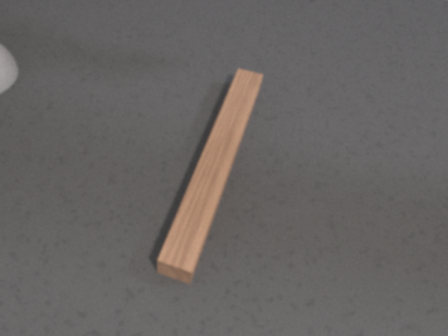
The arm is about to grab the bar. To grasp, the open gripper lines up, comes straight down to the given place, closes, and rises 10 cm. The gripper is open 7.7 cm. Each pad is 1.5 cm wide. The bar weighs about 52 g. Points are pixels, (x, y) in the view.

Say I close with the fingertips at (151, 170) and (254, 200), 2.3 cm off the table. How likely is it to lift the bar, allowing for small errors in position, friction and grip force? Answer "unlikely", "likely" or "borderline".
unlikely
